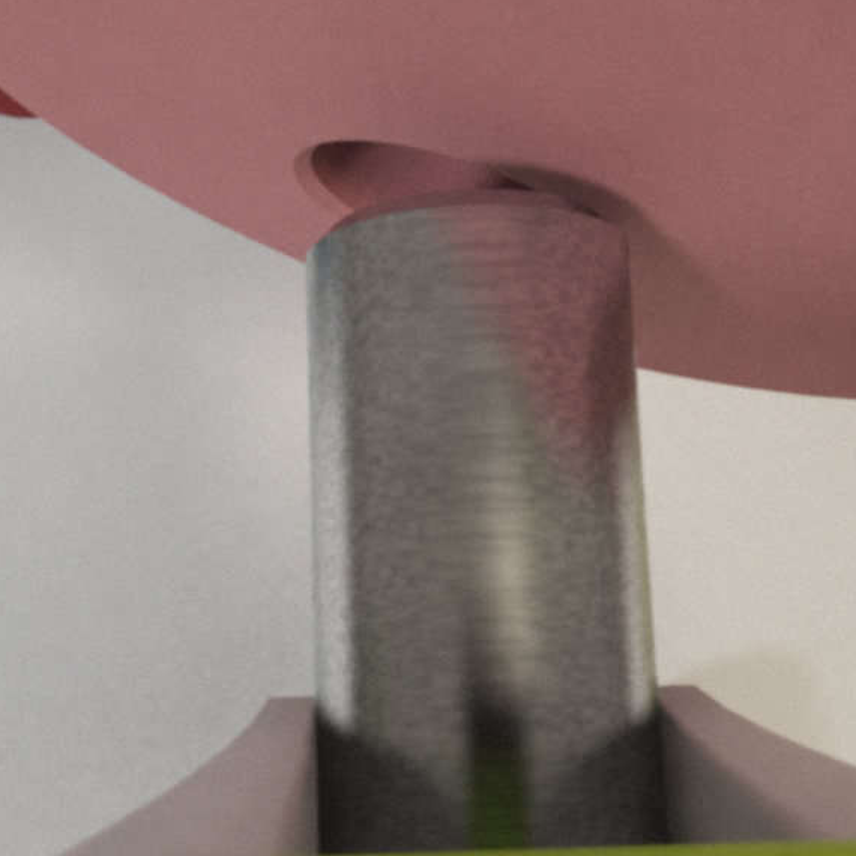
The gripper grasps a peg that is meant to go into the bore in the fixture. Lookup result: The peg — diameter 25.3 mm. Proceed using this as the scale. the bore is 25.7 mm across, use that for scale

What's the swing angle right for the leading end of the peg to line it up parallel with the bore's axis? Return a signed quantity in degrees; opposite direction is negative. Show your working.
Leading end at (465, 235)
30 mm back along its center line: (481, 618)
If it were straight, that would be at (347, 598)
The difference has a component of 134.4 px right
At about 13.37 px/mm, that's 134.4 / 13.37 = 10.1 mm
Its rear end leans asin(10.1 / 30) = 20° that way, so its leading end points left
Final answer: 20
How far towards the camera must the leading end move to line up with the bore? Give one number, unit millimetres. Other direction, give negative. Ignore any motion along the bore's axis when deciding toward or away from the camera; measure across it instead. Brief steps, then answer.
Leading end at (465, 235), bore at (446, 216)
Gap along the axis ≈ 5.0 mm
Pushed straight in, it lands at (483, 178)
Its miss has a component of 47.8 px closer to the camera
Scale that way ≈ 4.11 px/mm
Offset = 47.8 / 4.11 = 11.6 mm
Final answer: -11.6
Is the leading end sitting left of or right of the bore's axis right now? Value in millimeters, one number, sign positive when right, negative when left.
1.9
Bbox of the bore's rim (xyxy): [306, 147, 590, 277]
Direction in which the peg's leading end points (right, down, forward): [-0.03, -0.98, 0.21]
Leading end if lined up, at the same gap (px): (429, 268)
